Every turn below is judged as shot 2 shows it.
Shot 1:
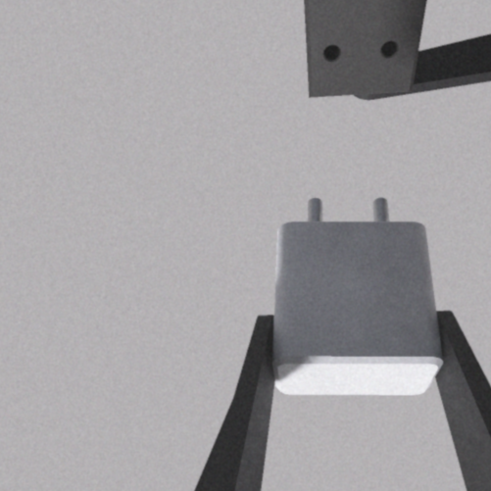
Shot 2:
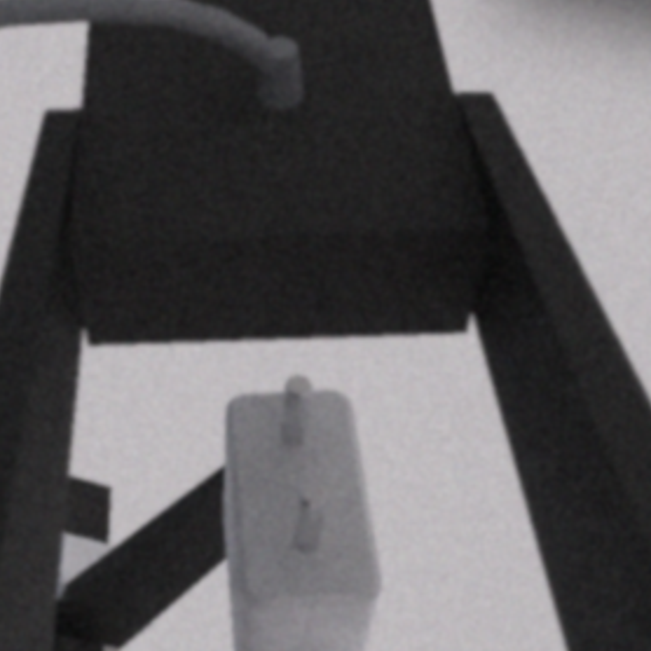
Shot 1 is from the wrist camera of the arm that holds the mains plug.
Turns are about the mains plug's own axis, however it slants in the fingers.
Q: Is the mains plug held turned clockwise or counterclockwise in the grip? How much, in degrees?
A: counterclockwise, 3°
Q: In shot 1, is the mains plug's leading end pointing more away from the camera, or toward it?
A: away
